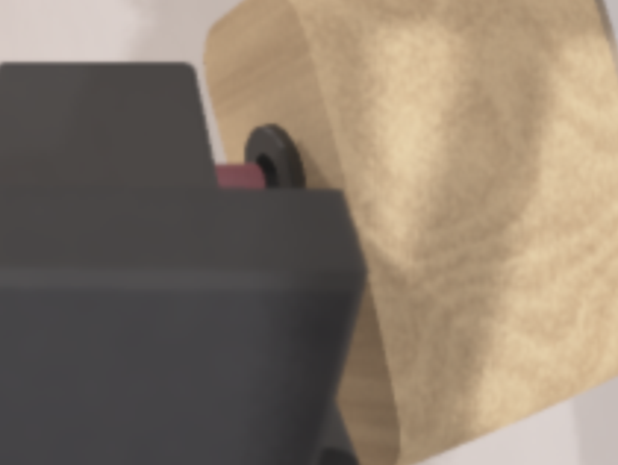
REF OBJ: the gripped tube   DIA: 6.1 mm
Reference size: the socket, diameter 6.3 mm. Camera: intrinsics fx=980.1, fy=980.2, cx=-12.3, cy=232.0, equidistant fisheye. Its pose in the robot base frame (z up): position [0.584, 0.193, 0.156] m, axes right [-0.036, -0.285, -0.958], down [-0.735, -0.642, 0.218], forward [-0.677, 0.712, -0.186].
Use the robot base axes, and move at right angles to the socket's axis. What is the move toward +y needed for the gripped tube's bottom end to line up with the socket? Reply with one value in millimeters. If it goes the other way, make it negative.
1
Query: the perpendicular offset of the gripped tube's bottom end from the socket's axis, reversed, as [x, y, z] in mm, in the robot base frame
[-0.3, 1.5, 0.0]
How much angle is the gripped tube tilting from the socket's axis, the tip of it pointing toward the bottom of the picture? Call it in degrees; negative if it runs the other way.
11
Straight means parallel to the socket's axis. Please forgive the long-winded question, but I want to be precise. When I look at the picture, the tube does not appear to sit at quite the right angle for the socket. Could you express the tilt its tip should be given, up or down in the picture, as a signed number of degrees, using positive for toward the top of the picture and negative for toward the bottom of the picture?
+11°
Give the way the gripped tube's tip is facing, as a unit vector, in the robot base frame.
[-0.23, -0.03, -0.97]
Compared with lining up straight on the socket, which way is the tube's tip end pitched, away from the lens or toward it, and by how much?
Away from the lens, 8°
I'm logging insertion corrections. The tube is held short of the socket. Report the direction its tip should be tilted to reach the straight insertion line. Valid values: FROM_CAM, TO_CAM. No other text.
TO_CAM
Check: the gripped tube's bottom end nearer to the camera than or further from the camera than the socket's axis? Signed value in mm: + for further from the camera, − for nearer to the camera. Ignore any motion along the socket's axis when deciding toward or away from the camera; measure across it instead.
-1
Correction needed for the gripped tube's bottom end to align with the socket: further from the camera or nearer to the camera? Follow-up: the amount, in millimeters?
further, 1 mm
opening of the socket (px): (266, 176)
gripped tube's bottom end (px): (251, 186)
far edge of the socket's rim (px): (256, 179)
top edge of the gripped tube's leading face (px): (249, 163)
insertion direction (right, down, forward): [0.96, -0.22, 0.19]
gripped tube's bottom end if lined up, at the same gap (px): (245, 181)
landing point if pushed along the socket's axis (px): (272, 181)
